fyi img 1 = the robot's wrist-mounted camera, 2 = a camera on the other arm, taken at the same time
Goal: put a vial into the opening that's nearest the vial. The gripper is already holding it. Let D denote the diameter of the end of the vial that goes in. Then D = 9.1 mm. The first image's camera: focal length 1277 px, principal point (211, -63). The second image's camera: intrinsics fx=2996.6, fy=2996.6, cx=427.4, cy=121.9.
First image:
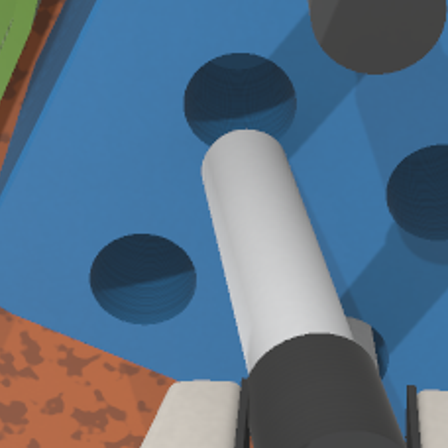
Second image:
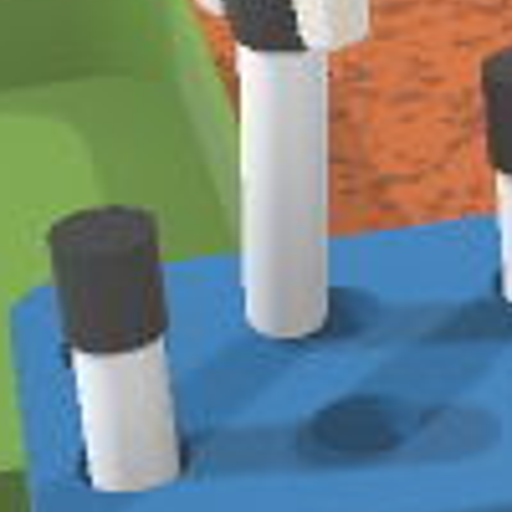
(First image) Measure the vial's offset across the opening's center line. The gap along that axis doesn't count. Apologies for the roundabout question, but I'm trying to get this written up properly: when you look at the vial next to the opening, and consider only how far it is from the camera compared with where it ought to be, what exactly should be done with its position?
Move it closer to the camera

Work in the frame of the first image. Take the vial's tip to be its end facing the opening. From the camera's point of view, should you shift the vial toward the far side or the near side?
The near side

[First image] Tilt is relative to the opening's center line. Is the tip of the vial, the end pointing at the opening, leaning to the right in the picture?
No

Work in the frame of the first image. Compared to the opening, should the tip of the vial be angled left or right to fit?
Right.

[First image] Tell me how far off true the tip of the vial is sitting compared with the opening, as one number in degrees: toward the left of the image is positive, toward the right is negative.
7.8°
